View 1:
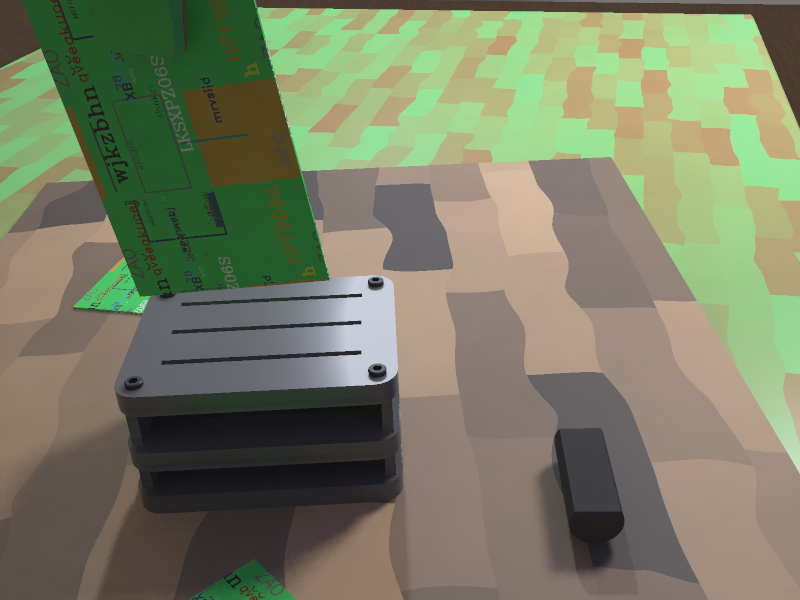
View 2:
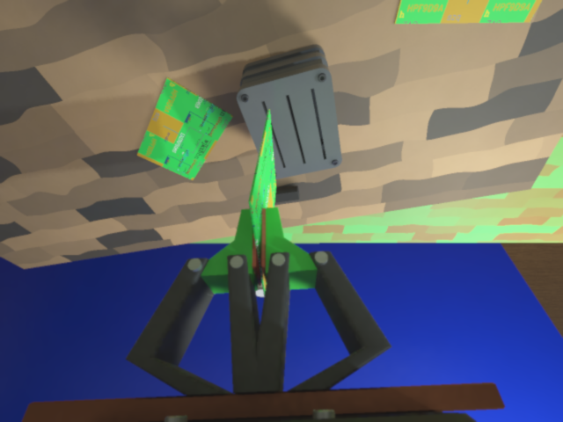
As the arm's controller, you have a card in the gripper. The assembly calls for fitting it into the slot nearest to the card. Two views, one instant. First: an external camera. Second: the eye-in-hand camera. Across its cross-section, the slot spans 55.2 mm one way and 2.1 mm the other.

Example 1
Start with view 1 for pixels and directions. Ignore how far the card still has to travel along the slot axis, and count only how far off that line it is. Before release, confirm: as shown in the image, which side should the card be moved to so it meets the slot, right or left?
Right
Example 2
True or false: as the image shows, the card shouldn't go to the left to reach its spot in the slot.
True
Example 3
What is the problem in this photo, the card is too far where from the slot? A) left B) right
A
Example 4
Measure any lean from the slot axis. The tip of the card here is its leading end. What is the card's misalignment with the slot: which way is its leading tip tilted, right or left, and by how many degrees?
Right, 9 degrees
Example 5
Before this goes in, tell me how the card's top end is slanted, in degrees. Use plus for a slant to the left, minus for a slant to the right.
+9°
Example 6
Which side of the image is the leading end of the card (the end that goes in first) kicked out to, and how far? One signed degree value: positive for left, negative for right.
-9°
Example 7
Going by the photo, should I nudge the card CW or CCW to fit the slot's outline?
Nudge it 12° CCW.
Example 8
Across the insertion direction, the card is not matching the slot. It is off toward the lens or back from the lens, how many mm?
Back from the lens, 1.2 mm.
